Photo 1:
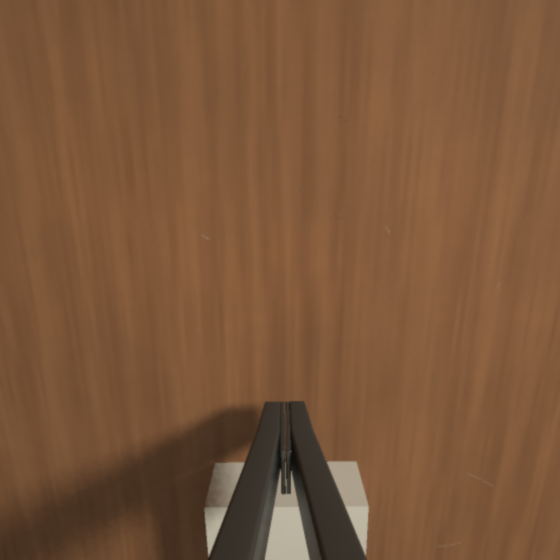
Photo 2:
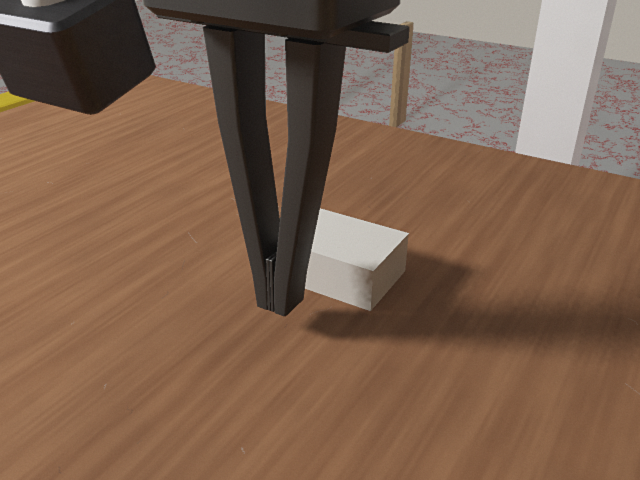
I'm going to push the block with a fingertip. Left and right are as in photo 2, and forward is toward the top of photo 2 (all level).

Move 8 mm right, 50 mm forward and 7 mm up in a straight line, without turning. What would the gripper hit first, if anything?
The block
